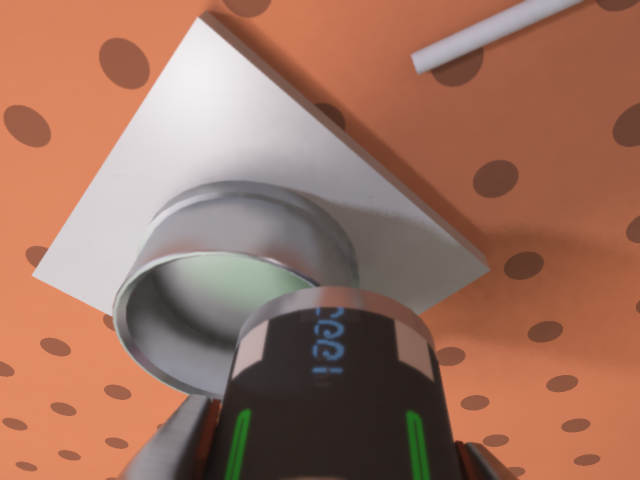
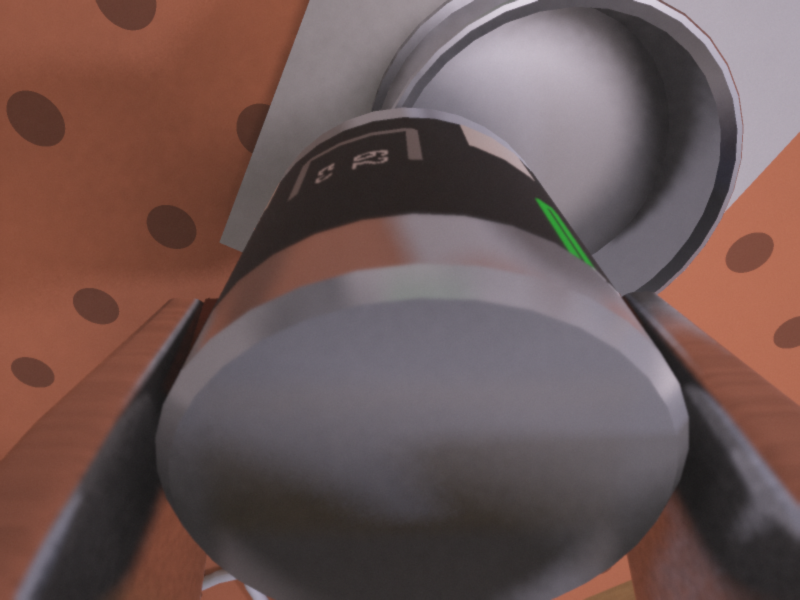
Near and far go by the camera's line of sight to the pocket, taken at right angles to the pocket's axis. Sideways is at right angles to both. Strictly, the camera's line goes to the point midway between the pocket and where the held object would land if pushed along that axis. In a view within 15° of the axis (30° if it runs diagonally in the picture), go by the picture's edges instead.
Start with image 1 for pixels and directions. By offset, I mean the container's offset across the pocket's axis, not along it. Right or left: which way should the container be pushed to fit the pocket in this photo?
It should be pushed to the left.

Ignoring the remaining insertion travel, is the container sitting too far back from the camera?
No.

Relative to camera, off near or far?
Near
